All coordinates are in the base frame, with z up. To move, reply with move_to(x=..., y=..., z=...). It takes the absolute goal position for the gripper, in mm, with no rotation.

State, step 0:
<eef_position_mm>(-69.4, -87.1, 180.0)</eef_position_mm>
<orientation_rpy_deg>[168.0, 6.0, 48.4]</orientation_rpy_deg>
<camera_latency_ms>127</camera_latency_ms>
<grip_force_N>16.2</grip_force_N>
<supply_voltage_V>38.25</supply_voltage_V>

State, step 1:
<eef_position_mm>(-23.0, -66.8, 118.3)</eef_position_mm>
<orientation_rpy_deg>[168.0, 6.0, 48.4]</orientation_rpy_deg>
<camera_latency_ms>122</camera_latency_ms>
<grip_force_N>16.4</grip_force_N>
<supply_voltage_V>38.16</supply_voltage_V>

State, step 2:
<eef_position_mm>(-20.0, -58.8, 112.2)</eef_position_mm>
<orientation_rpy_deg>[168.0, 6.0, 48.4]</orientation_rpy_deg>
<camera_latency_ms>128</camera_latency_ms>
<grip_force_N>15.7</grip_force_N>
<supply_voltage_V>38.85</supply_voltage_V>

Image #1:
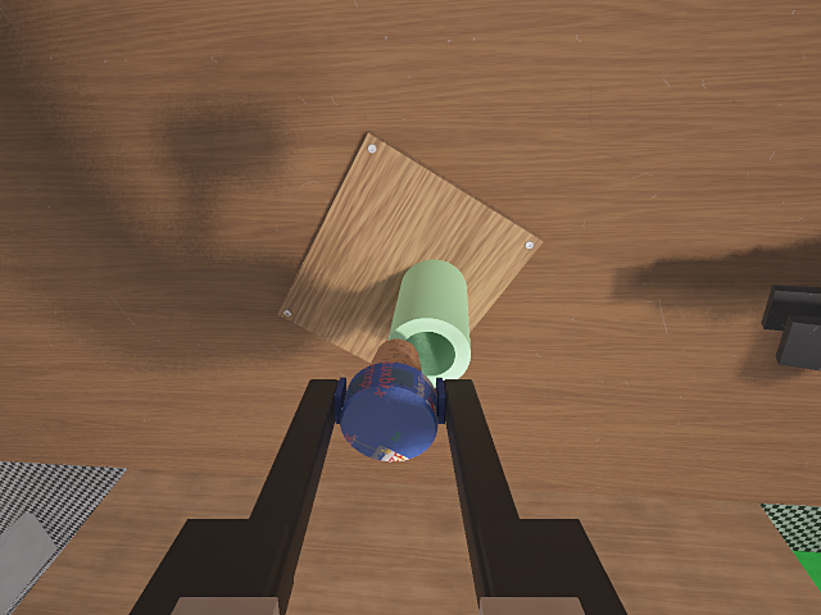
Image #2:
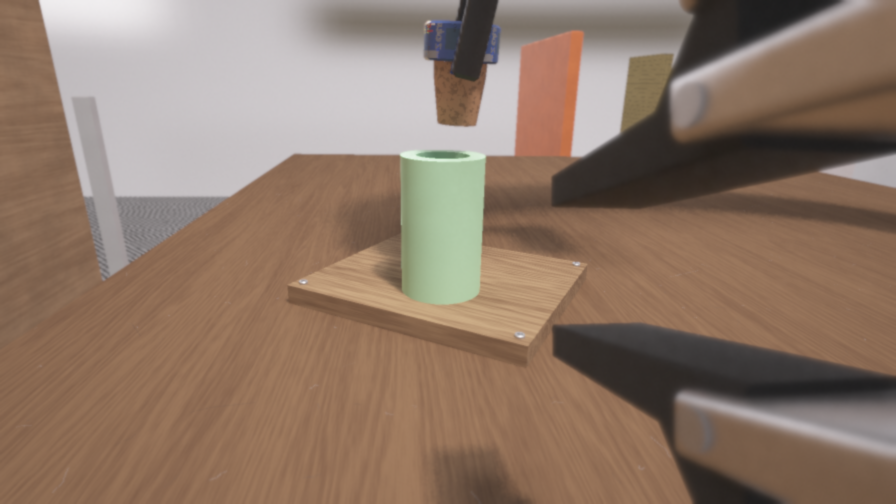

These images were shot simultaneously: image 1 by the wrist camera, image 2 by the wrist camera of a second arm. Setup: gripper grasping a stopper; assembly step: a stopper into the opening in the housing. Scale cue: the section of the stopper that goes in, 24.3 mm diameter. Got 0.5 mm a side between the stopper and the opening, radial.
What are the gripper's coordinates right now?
(-20.0, -58.8, 112.2)

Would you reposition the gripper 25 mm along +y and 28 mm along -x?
move_to(x=-48.0, y=-33.8, z=112.2)

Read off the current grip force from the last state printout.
15.7 N

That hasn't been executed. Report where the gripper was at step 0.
(-69.4, -87.1, 180.0)
